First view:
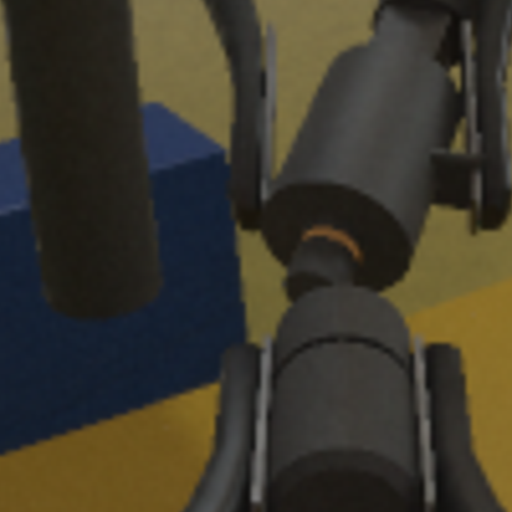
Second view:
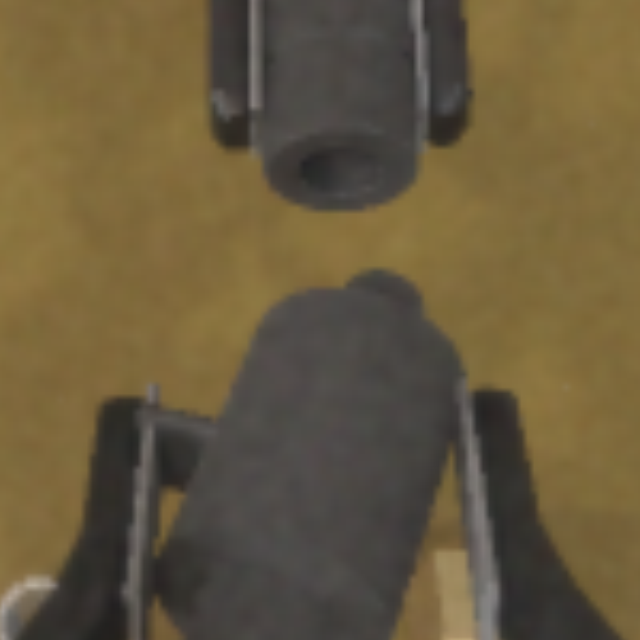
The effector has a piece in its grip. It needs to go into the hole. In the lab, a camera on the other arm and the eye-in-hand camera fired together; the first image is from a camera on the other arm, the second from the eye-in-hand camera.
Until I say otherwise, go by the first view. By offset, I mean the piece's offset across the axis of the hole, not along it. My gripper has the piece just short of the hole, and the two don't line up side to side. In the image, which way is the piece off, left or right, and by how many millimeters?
Left, 3.2 mm
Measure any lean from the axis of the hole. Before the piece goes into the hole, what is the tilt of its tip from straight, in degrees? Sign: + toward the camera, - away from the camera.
-17°
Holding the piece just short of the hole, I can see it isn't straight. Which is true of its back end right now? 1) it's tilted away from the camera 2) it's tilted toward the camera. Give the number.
2
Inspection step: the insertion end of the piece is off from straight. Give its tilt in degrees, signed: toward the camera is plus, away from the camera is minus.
-17°
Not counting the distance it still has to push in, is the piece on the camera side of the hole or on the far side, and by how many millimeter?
On the far side, 1.7 mm.
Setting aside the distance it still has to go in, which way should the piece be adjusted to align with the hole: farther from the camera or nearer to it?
Nearer
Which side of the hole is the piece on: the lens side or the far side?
the far side
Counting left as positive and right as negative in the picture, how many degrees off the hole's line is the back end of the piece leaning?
-16°
